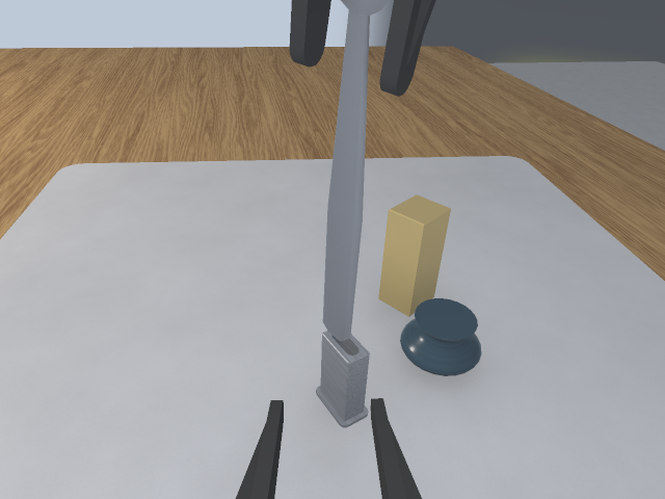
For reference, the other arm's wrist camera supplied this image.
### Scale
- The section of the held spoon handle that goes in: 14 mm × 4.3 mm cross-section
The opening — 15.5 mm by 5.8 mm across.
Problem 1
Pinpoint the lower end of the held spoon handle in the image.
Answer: [336, 334]
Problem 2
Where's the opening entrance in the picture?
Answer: [345, 342]
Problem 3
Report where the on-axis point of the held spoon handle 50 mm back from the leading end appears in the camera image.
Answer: [343, 237]
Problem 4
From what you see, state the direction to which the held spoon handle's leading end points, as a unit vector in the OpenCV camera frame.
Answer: [-0.04, 0.77, 0.64]
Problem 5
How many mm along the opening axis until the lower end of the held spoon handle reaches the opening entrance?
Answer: 6.7 mm
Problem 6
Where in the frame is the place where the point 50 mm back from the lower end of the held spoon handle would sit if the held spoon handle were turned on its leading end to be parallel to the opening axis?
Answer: [341, 227]
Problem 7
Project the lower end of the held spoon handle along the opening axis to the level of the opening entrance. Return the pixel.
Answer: [335, 346]
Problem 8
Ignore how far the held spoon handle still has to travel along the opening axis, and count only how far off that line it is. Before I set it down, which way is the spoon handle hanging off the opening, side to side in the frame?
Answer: Left
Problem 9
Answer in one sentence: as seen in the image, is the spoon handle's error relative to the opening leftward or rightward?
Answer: Its error is leftward.
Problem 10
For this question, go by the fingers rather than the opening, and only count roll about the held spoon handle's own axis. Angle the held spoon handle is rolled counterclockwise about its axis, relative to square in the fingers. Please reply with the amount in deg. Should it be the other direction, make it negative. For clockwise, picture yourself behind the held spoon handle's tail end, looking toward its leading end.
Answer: -15
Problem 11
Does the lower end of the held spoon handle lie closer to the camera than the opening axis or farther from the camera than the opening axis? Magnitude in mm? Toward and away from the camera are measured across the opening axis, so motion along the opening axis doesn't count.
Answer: Closer, 2.6 mm
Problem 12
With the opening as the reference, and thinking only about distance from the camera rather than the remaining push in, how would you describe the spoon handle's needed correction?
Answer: Further from the camera
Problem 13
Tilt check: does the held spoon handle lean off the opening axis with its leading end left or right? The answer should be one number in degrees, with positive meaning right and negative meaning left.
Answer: -1
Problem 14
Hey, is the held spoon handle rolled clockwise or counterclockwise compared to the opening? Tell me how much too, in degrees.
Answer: Counterclockwise, 12°
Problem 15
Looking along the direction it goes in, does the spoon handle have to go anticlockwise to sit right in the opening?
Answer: No
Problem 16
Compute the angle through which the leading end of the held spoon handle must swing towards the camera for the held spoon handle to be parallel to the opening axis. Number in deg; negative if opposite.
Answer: 7
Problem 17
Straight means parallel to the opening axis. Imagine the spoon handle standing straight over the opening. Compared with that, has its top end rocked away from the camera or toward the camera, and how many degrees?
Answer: Toward the camera, 7 degrees.
